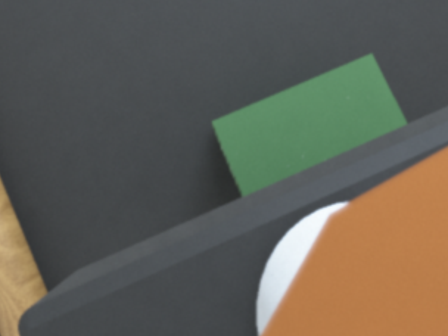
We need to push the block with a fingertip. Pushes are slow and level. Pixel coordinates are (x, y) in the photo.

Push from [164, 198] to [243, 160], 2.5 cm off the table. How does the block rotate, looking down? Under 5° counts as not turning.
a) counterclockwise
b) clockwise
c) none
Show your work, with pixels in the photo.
In the photo, it goes mostly right.
The center of mass is at [304, 132]. Projected to the push's height, it's at [308, 131].
The push's line passes through the center of mass.
Pushing right, through the center of mass, slides it with almost no turn.
Answer: c
